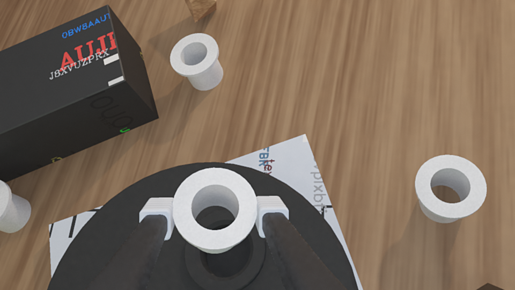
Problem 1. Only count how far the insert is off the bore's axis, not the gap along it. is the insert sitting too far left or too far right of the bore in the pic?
too far right

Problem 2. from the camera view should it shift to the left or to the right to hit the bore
to the left

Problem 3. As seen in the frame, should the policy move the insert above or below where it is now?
Below

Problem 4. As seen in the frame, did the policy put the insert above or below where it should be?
Above

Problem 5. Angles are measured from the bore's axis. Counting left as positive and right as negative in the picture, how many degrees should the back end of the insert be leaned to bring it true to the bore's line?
18°

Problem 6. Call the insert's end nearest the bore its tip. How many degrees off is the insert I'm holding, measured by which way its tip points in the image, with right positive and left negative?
-18°

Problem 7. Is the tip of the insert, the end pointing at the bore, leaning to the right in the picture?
No
